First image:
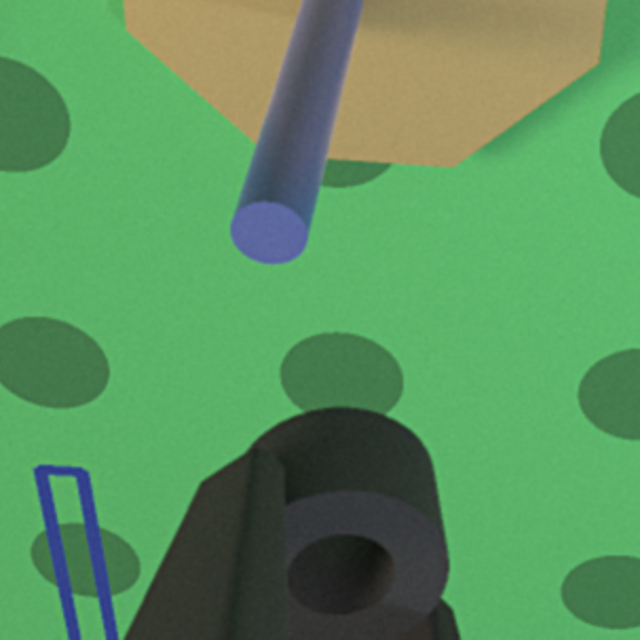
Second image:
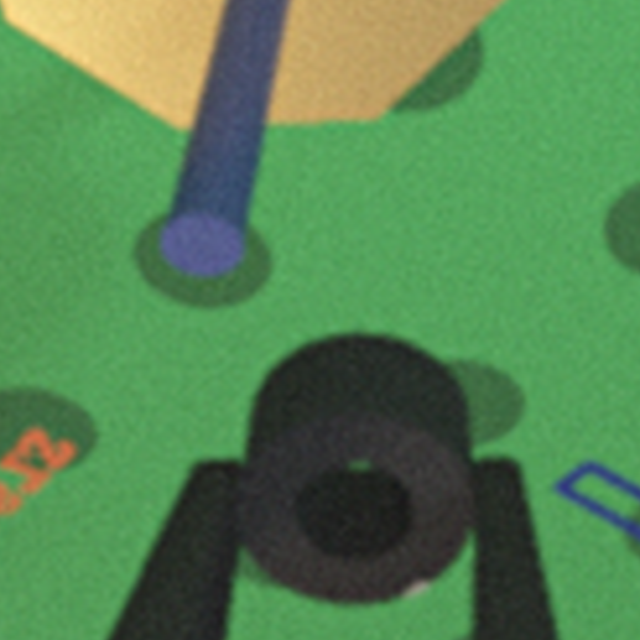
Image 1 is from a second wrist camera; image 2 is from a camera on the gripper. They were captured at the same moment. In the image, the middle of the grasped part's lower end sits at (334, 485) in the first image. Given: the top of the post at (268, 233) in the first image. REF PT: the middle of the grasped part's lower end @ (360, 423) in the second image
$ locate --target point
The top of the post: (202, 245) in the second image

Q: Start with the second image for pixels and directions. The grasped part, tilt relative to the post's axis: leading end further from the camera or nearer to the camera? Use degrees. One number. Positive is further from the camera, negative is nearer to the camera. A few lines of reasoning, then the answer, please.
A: Leading end at (360, 423)
10 mm back along its center line: (356, 494)
If it were straight, that would be at (352, 511)
The difference has a component of 15.2 px nearer to the camera
At about 7.36 px/mm, that's 15.2 / 7.36 = 2.1 mm
Its back end leans asin(2.1 / 10) = 12° that way, so its leading end points further from the camera
Final answer: 12
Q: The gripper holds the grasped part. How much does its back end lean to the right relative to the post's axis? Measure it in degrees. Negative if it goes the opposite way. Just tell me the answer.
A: 0
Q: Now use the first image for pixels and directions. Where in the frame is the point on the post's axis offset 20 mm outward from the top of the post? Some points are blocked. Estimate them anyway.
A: (234, 357)
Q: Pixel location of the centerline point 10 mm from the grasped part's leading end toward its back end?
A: (340, 556)
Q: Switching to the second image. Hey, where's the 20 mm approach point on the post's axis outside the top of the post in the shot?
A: (168, 391)
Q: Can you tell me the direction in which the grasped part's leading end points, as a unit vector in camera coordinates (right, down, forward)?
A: [-0.04, -0.38, 0.92]
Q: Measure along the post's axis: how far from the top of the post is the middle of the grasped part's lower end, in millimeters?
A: 21.6 mm
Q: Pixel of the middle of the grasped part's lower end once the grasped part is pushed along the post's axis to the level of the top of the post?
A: (374, 263)
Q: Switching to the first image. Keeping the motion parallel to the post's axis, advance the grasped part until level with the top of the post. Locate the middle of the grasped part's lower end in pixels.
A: (358, 343)
